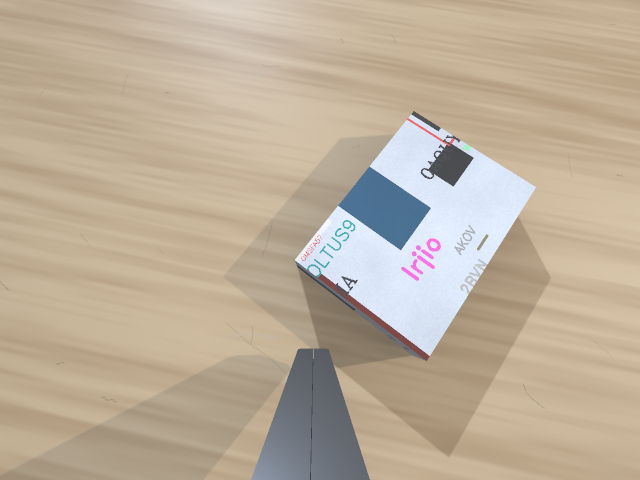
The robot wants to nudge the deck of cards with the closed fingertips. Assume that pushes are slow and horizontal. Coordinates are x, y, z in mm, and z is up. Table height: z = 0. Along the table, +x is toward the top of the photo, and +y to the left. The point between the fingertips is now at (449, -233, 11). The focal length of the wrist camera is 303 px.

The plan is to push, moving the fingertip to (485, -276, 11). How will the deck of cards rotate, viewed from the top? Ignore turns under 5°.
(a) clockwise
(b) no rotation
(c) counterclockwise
c

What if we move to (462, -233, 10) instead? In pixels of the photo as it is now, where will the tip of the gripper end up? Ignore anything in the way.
(313, 318)
